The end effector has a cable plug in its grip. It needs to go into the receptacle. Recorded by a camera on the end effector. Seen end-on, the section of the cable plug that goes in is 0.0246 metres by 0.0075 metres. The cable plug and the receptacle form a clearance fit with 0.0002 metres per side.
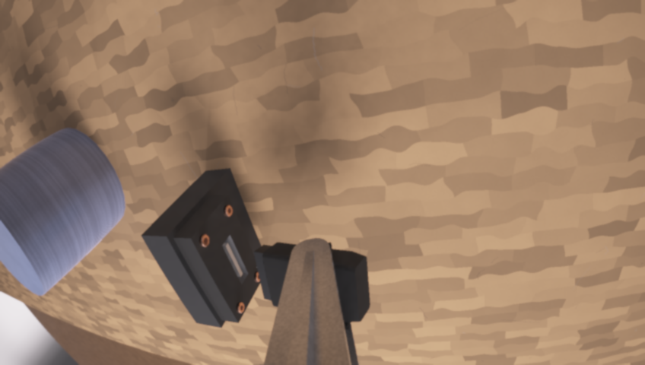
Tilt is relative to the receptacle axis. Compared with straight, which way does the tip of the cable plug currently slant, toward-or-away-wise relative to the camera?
Away from the camera

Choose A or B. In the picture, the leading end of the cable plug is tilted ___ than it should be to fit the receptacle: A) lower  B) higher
B

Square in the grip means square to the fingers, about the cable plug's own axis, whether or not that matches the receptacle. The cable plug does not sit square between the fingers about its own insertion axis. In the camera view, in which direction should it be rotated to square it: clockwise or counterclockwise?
Counterclockwise

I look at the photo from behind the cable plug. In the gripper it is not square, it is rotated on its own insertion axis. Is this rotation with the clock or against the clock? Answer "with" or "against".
with

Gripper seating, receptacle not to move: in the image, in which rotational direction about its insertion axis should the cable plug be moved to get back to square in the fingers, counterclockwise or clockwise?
Counterclockwise

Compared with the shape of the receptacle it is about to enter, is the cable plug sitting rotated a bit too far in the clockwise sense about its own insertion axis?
Yes

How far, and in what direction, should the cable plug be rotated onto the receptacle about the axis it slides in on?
14.8 degrees counterclockwise

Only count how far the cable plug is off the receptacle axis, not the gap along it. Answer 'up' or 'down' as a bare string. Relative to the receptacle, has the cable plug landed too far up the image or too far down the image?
down
